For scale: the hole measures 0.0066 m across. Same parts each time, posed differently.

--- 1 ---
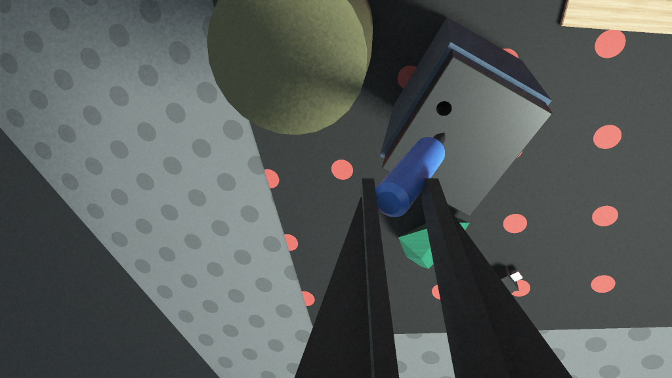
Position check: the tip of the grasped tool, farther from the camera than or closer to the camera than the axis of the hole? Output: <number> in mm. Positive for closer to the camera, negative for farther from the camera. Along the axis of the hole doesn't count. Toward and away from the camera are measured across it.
-4.1

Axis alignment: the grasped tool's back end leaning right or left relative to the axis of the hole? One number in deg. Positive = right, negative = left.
-15.6
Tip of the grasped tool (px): x=444, y=133
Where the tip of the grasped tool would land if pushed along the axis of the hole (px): x=443, y=117
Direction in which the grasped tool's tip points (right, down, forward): [0.45, -0.42, 0.79]

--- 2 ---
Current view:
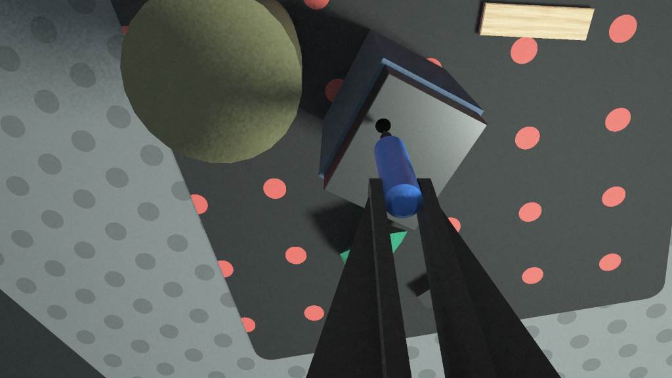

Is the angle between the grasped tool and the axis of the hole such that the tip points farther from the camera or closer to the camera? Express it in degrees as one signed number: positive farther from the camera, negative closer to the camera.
0.0

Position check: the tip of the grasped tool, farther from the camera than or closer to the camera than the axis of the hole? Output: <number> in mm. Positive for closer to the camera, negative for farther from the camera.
0.0

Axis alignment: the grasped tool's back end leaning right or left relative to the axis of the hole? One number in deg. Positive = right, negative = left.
0.0
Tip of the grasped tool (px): x=384, y=131
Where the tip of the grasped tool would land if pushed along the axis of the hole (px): x=383, y=125
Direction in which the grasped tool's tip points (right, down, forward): [0.00, -0.45, 0.89]

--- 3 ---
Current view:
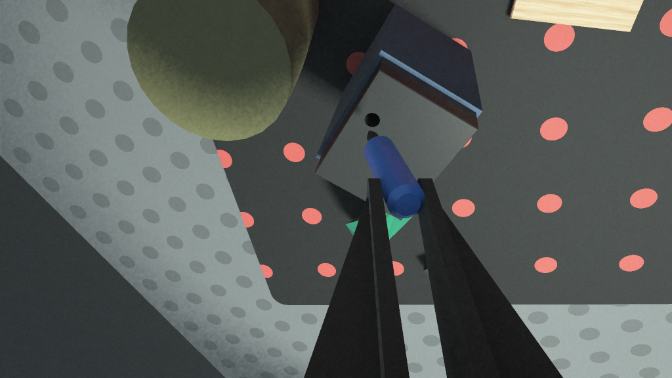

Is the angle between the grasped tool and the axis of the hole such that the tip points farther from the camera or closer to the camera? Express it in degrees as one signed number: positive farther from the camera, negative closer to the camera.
10.6

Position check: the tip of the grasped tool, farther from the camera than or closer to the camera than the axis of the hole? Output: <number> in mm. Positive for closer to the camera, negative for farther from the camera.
0.0

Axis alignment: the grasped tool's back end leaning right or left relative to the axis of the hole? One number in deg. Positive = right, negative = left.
15.1
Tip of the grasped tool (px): x=369, y=131
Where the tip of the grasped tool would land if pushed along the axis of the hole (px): x=372, y=120
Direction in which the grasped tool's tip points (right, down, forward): [-0.12, -0.45, 0.88]

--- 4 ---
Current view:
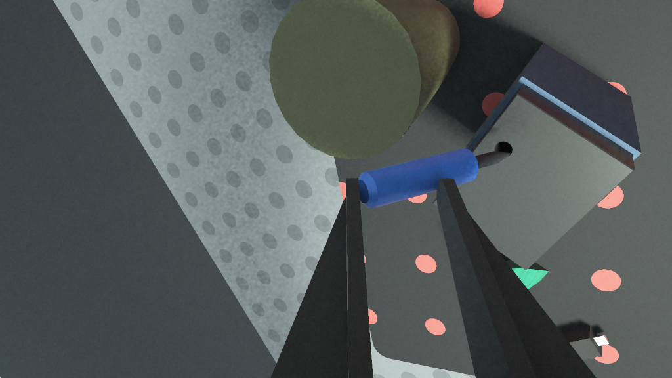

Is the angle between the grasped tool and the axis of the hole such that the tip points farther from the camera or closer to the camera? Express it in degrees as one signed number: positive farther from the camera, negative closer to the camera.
-9.7

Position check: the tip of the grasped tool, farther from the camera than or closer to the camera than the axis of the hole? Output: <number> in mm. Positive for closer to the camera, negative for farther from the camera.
4.0

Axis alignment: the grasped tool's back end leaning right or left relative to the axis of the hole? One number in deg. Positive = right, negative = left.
-33.7
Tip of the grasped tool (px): x=509, y=153
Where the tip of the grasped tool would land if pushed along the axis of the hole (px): x=514, y=143
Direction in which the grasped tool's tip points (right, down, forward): [0.88, -0.22, 0.42]
